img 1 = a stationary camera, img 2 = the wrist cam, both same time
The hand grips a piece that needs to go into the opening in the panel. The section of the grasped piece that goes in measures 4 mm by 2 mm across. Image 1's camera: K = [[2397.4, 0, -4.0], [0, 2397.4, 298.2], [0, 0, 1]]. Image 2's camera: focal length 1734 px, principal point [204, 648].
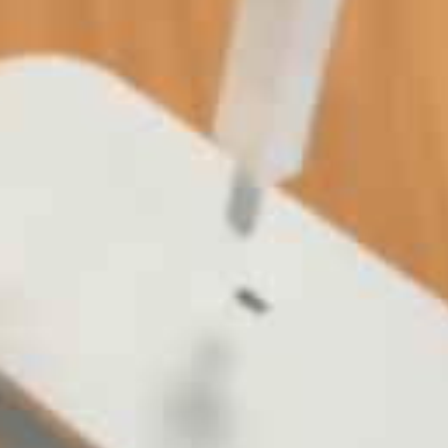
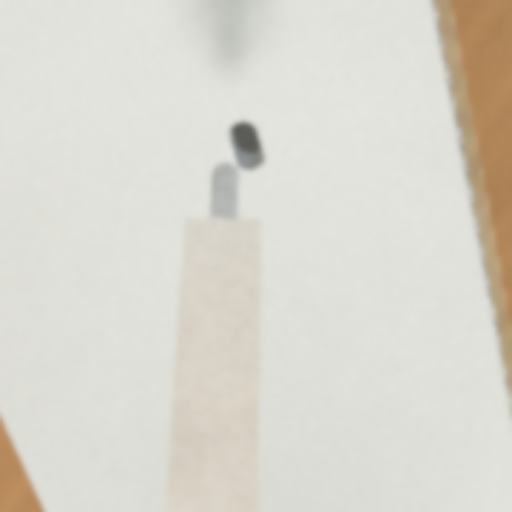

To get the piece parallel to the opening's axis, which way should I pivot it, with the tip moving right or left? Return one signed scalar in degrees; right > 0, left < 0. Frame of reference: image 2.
0

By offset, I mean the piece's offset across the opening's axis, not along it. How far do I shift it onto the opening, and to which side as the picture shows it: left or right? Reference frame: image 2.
1 mm to the right

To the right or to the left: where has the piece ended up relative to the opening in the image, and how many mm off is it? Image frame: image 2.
To the left, 1 mm

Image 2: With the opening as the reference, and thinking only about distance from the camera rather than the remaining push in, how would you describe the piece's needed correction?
Further from the camera

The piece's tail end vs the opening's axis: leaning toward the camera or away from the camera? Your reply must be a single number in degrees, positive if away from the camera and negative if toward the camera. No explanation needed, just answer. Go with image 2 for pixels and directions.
+1

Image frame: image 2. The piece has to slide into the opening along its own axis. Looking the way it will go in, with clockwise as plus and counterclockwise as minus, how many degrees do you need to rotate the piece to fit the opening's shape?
-16°

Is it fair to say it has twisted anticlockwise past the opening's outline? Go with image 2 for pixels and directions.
No

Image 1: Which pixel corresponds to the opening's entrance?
[251, 300]

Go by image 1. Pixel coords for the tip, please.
[238, 228]

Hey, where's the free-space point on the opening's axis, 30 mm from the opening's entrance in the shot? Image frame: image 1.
[297, 91]

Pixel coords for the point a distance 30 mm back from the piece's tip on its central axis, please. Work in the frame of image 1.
[286, 10]

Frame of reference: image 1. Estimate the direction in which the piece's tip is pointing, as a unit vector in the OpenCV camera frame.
[-0.08, 0.67, 0.73]

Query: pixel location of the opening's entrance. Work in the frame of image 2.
[246, 146]

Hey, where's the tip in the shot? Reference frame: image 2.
[225, 181]

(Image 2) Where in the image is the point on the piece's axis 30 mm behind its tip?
[214, 463]

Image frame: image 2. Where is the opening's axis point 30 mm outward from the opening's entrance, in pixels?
[242, 397]

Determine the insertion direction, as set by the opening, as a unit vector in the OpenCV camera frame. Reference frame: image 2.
[0.03, -0.73, 0.68]

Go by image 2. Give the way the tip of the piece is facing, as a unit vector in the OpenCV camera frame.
[0.03, -0.74, 0.67]

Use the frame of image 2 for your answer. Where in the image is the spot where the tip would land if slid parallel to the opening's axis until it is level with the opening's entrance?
[227, 114]

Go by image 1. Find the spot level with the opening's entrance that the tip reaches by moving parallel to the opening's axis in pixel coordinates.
[226, 288]

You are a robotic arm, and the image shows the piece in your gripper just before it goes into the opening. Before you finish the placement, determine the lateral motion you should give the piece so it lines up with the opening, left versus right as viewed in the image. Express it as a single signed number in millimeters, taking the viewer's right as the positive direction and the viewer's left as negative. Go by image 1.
+3 mm
